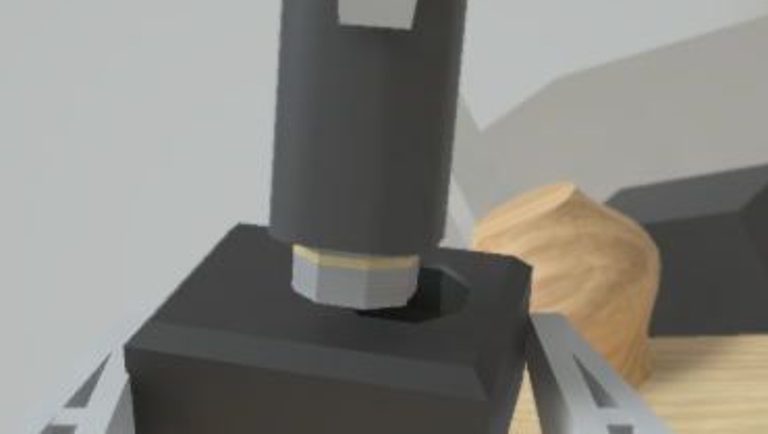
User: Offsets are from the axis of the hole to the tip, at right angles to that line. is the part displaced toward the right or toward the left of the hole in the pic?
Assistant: toward the left
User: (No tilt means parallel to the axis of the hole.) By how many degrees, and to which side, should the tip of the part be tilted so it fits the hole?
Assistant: 4° to the right
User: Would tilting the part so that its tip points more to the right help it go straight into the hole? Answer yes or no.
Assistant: yes
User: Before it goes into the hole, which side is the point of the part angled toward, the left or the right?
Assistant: It's angled toward the left.
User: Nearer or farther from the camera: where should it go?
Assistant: farther
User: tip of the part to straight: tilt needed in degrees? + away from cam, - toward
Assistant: +12°
